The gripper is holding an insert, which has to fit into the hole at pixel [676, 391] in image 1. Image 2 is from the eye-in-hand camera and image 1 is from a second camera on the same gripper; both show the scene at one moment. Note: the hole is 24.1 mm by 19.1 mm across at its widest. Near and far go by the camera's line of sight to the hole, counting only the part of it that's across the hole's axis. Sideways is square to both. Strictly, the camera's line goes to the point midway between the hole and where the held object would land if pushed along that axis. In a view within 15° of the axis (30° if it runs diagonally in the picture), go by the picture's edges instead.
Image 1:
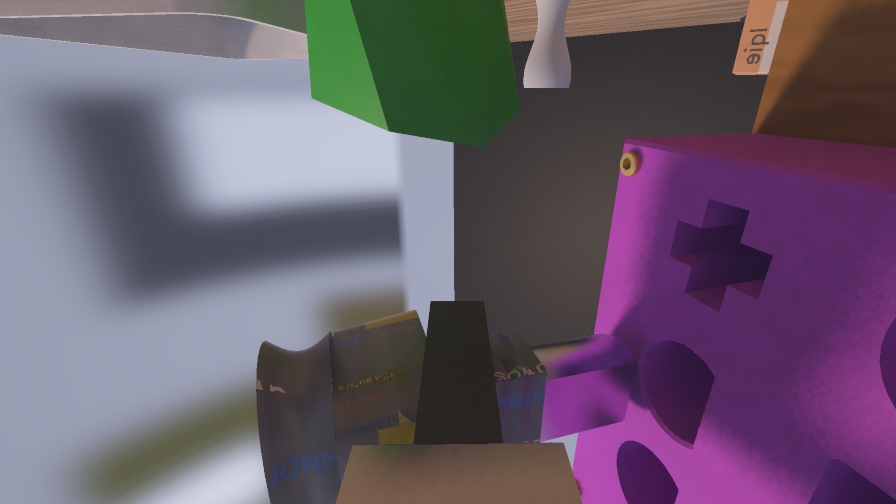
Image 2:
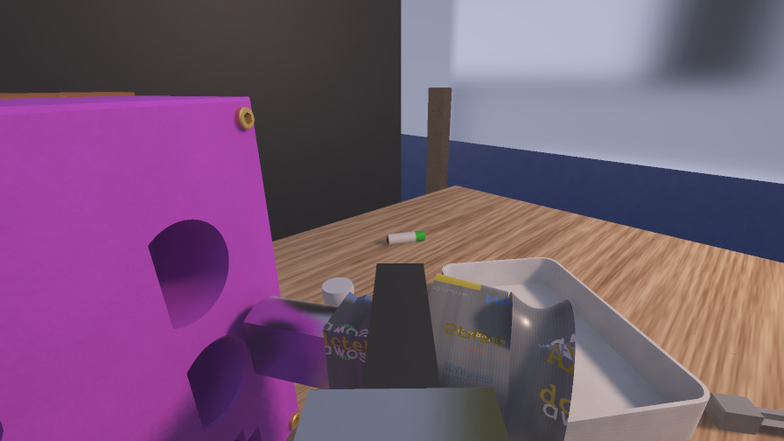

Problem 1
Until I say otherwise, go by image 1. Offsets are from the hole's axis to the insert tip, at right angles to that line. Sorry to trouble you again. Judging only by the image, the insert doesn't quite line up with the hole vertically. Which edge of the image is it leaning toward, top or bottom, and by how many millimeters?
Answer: Top, 7.0 mm
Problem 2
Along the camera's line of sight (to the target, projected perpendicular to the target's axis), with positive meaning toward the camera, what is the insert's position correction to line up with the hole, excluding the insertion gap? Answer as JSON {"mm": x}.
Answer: {"mm": 14.6}
